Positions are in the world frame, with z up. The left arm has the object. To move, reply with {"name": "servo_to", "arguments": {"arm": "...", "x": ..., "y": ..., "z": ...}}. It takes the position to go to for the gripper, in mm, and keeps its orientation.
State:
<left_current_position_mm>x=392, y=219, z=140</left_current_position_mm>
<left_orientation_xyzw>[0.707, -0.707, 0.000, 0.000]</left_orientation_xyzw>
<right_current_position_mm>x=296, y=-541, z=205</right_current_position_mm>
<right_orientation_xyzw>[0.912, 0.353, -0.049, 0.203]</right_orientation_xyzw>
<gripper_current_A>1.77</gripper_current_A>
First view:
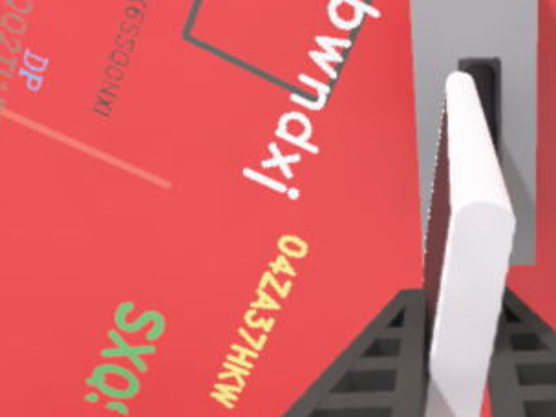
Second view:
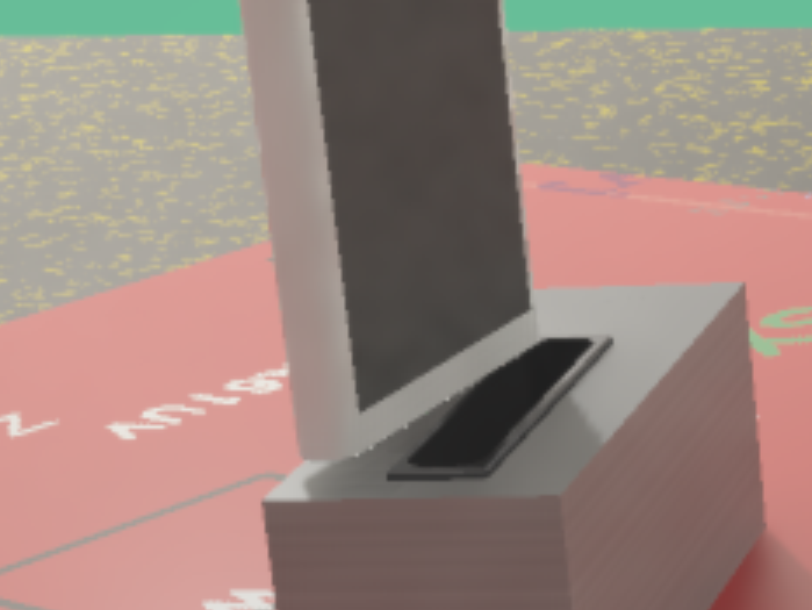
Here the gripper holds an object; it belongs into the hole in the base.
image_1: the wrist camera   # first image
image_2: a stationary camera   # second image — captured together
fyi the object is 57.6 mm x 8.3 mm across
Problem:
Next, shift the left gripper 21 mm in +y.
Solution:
{"name": "servo_to", "arguments": {"arm": "left", "x": 392, "y": 240, "z": 140}}
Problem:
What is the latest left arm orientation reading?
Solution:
[0.707, -0.707, 0.000, 0.000]
